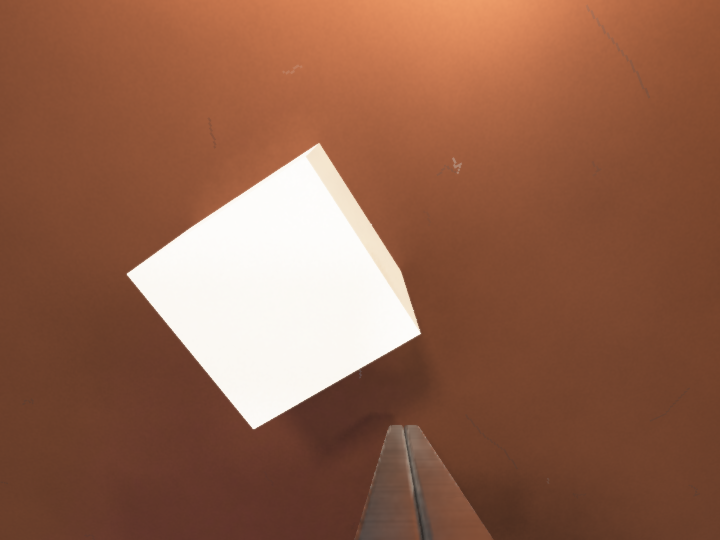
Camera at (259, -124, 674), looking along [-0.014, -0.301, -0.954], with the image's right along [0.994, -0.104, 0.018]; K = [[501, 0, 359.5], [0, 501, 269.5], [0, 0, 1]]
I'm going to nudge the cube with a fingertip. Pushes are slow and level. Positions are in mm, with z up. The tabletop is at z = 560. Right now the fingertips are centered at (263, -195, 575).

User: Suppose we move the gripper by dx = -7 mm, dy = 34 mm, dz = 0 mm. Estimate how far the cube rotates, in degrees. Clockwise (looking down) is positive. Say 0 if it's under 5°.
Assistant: -10

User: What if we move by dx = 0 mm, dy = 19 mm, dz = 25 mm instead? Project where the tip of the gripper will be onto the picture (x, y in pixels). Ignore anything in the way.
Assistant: (409, 428)
